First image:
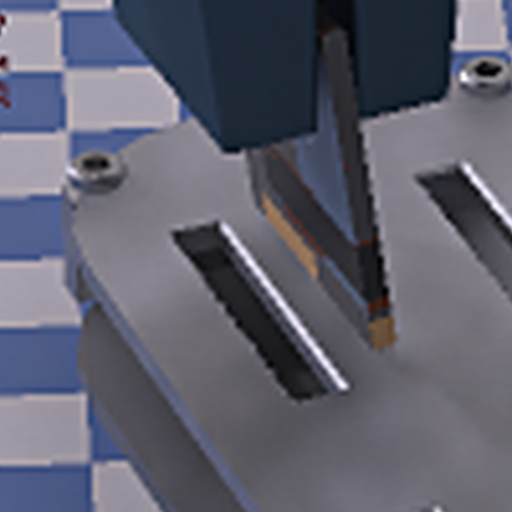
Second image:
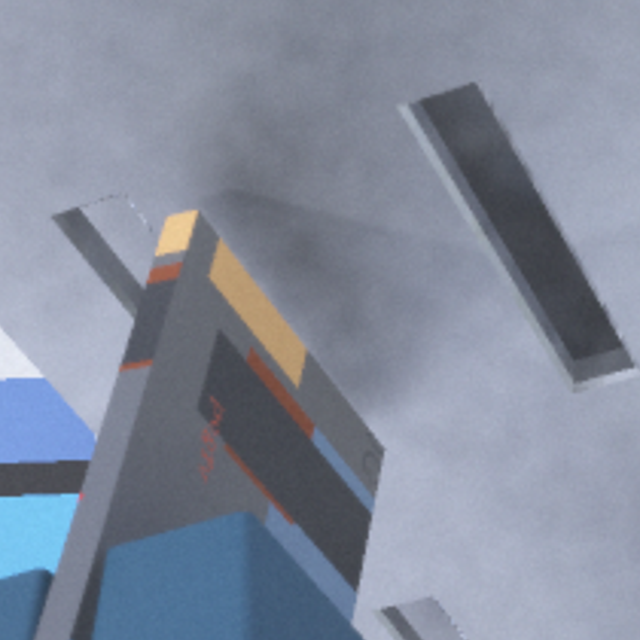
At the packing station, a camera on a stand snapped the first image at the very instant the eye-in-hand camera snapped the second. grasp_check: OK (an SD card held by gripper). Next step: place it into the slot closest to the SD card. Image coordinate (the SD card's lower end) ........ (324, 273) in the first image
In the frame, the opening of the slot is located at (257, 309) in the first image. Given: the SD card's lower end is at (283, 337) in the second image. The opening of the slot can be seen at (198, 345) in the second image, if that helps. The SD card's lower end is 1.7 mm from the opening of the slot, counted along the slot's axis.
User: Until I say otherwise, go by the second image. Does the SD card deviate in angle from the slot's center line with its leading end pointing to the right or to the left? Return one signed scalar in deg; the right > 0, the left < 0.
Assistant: 6

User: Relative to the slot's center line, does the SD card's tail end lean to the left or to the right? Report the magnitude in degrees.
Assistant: 6 degrees left

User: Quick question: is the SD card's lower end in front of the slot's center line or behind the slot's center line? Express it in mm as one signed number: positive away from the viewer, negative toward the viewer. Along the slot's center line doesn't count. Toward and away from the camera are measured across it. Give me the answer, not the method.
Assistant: -4

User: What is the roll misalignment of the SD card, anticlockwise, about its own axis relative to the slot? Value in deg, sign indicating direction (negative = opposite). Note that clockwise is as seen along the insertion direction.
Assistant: 1

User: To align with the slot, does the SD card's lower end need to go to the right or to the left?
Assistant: left

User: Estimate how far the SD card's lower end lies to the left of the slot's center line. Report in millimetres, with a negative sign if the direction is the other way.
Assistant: -5

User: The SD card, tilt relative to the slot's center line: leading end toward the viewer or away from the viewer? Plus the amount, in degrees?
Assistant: 4 degrees toward
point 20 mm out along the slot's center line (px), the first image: (252, 107)
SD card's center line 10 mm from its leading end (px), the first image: (308, 178)
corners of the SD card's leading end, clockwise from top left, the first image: (254, 204), (277, 196), (397, 344), (374, 353)
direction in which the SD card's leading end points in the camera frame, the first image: [0.18, 0.82, 0.54]
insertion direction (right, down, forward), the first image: [0.06, 0.86, 0.51]
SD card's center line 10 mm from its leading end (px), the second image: (249, 474)
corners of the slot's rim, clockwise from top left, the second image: (59, 218), (121, 199), (320, 456), (264, 471)
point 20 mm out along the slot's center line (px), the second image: (158, 620)
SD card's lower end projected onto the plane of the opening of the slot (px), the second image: (285, 316)
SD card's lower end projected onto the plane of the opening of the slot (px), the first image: (325, 290)
